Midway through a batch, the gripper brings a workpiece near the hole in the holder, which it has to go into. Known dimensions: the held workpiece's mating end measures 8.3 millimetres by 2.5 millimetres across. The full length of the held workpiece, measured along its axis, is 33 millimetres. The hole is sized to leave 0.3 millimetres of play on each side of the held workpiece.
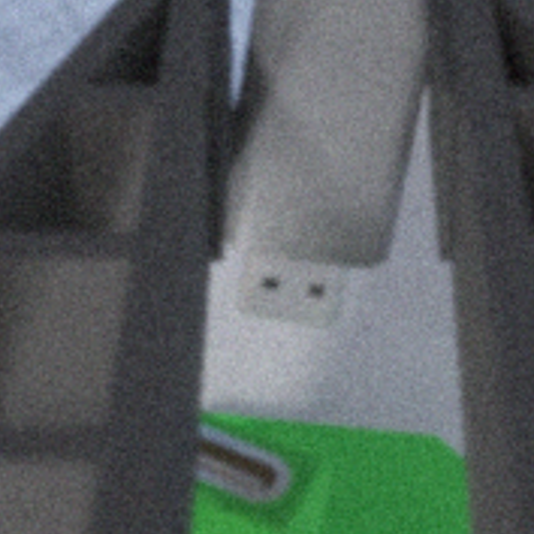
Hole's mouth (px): (225, 462)
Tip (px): (286, 315)
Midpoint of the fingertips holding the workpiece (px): (330, 35)
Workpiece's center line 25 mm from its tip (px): (342, 31)
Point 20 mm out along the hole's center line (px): (242, 278)
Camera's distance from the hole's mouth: 18.4 cm
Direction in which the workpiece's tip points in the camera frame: [-0.17, 0.91, 0.39]

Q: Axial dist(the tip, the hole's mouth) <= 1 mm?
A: No
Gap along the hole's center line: 8 mm
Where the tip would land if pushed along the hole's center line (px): (278, 388)

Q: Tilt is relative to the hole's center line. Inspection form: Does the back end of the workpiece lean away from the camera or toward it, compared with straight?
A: The back end leans 14° away from the camera.

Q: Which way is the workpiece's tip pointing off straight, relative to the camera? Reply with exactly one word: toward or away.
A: toward

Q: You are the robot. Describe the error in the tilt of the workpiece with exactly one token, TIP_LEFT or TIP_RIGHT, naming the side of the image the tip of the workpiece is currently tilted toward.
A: TIP_LEFT

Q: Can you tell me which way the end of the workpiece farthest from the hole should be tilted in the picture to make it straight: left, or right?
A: Left

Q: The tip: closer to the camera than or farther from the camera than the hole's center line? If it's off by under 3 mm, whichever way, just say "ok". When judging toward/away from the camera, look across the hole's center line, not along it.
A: Farther

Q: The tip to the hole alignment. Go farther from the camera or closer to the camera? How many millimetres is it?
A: Closer, 9 mm

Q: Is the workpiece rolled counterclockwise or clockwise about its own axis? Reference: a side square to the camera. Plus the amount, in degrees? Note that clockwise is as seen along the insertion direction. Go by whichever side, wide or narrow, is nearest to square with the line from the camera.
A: Counterclockwise, 6°

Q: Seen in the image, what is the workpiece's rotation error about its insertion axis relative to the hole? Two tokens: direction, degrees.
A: anticlockwise 25
